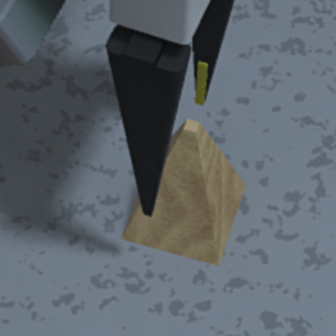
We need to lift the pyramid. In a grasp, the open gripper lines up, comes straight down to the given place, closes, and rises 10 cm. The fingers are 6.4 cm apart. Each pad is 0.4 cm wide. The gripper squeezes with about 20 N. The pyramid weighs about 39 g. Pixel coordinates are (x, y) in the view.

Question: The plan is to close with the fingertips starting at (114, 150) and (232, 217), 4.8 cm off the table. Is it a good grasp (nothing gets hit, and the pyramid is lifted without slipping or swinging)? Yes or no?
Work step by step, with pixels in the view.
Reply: Way in: clear.
Between the pads: nothing. They close 0.3 cm to the side of it.
Answer: No
